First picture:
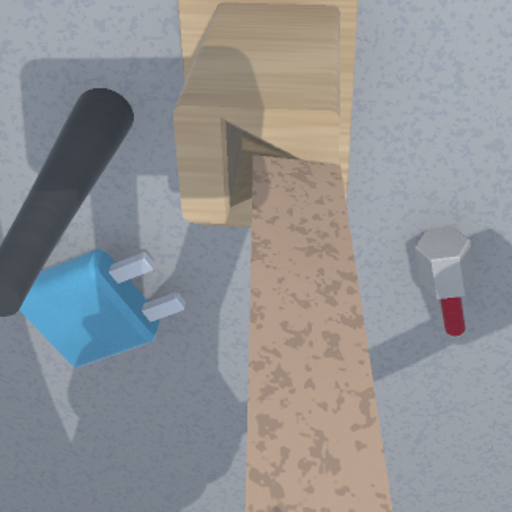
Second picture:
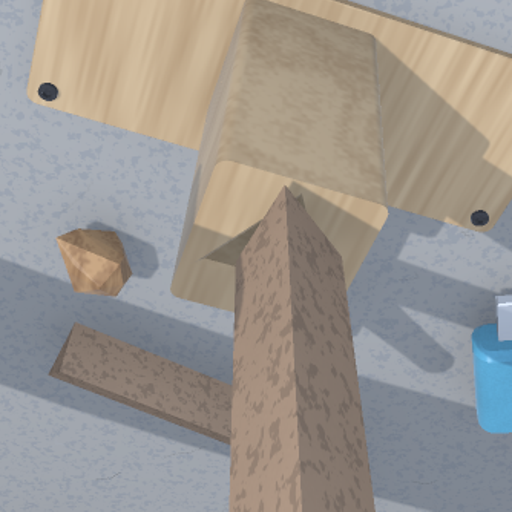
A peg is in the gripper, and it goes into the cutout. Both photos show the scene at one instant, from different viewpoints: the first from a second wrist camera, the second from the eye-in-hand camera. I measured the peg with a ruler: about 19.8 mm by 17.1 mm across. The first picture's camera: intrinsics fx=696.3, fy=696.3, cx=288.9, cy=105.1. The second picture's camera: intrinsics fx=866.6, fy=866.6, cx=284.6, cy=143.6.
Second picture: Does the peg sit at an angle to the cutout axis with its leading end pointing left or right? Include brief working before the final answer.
Leading end at (287, 235)
50 mm back along its center line: (299, 468)
If it were straight, that would be at (270, 484)
The difference has a component of 27.1 px right
At about 7.38 px/mm, that's 27.1 / 7.38 = 3.7 mm
Its back end leans asin(3.7 / 50) = 4° that way, so its leading end points left
Answer: left
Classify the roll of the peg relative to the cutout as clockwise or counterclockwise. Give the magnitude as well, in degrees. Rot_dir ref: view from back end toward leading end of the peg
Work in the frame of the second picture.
21 degrees counterclockwise
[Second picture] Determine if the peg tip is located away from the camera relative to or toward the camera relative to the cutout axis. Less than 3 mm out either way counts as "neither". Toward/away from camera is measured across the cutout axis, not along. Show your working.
The second picture: leading end at (287, 235), cutout at (274, 253)
The first picture: leading end at (292, 179), cutout at (257, 169)
Let g be the gap along the axis, d the offset away from the second picture's camera, and s the offset to the right in the second picture
s ≈ 2.2 mm
In the second picture it looks -3.5 mm out along the axis: 0.7 g + 0.72 d - 0.01 s = -3.5
In the first picture it looks 8.4 mm across the axis (right is positive): -0.91 d + 0.42 s = 8.4
Solving: g = 3.5 mm, d = -8.2 mm
Answer: toward
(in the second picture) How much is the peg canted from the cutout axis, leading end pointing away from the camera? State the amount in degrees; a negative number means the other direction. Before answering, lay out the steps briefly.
If it were straight, the peg would be seen about 43° from end-on
It's seen about 39° from end-on
Its back end leans 43 - 39 = 4° toward the camera, so its leading end points away from the camera
Answer: 4
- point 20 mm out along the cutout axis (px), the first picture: (247, 224)
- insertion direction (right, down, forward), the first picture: [0.06, -0.49, 0.87]
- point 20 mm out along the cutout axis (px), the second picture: (267, 334)
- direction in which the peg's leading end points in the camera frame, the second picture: [-0.03, -0.54, 0.84]
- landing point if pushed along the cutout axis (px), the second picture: (288, 222)
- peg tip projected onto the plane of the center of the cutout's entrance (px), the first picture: (293, 170)
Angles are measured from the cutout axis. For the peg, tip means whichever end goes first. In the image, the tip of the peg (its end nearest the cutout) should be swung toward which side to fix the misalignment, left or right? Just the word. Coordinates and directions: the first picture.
right
